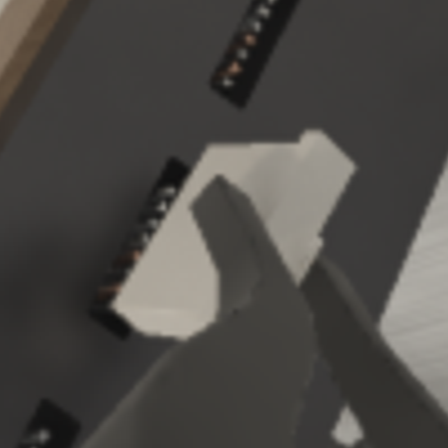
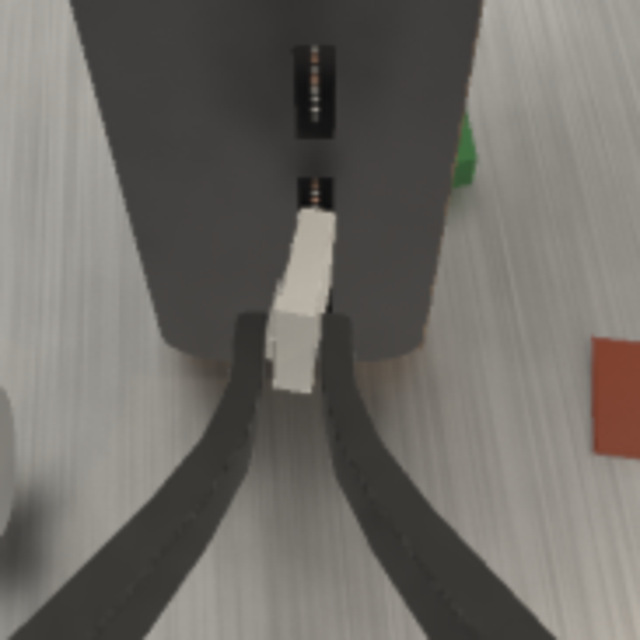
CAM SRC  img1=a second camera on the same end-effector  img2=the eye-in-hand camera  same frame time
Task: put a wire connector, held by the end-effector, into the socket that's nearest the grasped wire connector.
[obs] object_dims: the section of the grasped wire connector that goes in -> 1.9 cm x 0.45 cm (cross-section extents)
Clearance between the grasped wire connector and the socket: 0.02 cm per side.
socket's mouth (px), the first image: (148, 245)
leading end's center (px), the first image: (176, 237)
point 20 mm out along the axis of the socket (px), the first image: (258, 211)
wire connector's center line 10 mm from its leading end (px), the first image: (240, 240)
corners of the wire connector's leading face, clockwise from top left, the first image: (208, 144), (238, 172), (142, 333), (110, 305)
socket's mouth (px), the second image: (315, 213)
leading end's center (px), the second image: (316, 249)
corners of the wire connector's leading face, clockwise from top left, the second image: (301, 205), (335, 211), (329, 288), (298, 282)
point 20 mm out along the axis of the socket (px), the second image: (314, 347)
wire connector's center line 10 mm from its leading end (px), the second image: (302, 311)
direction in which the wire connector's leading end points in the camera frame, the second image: [0.21, -0.76, 0.61]
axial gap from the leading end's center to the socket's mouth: 6 mm
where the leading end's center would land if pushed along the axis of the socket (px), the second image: (316, 212)
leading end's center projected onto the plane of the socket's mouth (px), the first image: (147, 245)

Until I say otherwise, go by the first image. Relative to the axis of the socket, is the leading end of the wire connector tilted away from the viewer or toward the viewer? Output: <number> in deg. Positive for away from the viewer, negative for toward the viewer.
-2

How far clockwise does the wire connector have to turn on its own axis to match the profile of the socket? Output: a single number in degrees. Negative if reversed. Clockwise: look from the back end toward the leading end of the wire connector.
-2

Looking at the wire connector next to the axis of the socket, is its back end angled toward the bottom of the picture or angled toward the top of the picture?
down

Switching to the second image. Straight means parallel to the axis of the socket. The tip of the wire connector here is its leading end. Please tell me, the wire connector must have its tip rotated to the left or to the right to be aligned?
To the left.

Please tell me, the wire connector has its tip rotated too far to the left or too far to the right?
Too far to the right.
